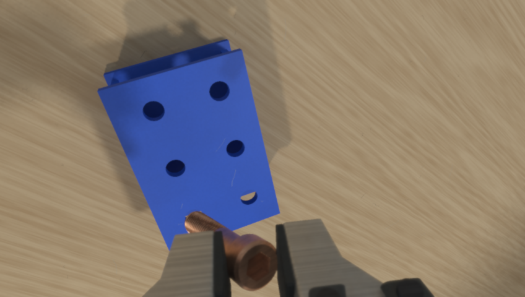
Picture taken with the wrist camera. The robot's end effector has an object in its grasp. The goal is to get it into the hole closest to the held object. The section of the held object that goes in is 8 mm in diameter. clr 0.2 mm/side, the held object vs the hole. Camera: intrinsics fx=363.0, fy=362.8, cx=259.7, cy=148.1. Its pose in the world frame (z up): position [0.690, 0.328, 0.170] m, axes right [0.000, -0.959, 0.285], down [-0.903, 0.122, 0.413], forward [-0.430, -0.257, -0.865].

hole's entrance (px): (175, 168)
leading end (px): (195, 222)
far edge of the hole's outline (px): (177, 176)
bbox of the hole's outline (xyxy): [165, 159, 185, 176]
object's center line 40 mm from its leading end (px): (254, 263)
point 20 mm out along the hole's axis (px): (180, 192)
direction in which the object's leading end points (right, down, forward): [-0.51, -0.08, 0.86]
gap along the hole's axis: 39.0 mm
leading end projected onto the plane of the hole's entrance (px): (183, 168)
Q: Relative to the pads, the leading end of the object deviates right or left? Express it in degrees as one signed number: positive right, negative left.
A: -27.0
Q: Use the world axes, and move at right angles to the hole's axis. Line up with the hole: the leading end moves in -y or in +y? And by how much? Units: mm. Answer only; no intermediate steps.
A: +y, 3.3 mm
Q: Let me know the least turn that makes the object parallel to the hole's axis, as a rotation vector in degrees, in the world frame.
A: [-15, -18, 0]
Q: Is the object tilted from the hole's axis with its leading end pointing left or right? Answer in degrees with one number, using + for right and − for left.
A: -16.4
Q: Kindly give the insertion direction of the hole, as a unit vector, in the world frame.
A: [0.00, 0.00, -1.00]
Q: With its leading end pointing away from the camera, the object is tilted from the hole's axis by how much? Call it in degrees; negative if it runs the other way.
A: 16.7
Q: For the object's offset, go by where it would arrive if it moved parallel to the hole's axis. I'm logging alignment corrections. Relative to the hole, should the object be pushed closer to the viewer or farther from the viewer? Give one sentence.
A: It should be pushed closer to the viewer.
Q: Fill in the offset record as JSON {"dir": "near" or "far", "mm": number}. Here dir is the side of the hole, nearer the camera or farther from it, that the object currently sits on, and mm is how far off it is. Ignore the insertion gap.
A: {"dir": "far", "mm": 0.9}
